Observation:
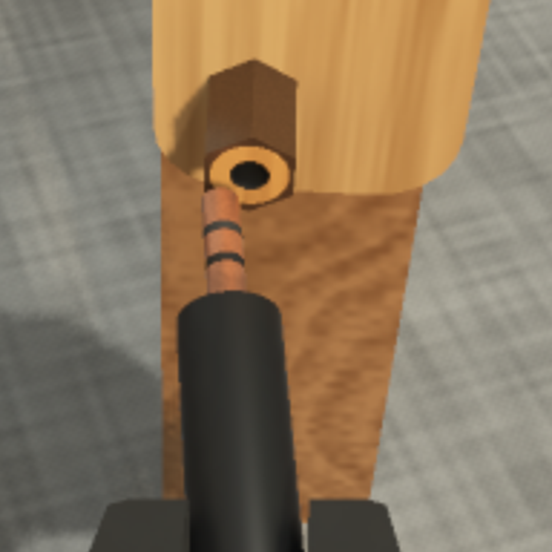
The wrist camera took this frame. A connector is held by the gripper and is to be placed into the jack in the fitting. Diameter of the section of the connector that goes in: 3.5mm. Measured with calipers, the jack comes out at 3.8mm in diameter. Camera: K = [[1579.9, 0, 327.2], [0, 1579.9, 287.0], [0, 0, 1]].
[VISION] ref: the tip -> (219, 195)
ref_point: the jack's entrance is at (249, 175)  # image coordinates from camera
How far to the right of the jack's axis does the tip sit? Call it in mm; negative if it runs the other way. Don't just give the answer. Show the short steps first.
Tip at (219, 195), jack at (249, 175)
Gap along the axis ≈ 1.2 mm
Pushed straight in, it lands at (220, 186)
Its miss has a component of 29.0 px left
Scale that way ≈ 10.78 px/mm
Offset = 29.0 / 10.78 = 2.7 mm
Answer: -2.7
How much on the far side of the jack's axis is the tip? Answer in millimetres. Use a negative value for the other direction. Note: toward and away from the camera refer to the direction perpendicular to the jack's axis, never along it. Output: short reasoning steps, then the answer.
Tip at (219, 195), jack at (249, 175)
Gap along the axis ≈ 1.2 mm
Pushed straight in, it lands at (220, 186)
Its miss has a component of 12.7 px to the far side
Scale that way ≈ 7.67 px/mm
Offset = 12.7 / 7.67 = 1.7 mm
Answer: +1.7
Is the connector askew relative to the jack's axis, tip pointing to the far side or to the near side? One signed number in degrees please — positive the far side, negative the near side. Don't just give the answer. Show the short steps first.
If it were straight, the connector would be seen about 45° from end-on
It's seen about 52° from end-on
Its back end leans 52 - 45 = 7° to the far side, so its tip points to the near side
Answer: -7
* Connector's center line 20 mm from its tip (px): (233, 379)
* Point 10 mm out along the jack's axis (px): (247, 254)
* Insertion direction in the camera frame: [-0.01, -0.75, 0.66]
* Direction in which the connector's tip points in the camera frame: [-0.10, -0.82, 0.57]
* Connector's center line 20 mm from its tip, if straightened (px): (211, 363)
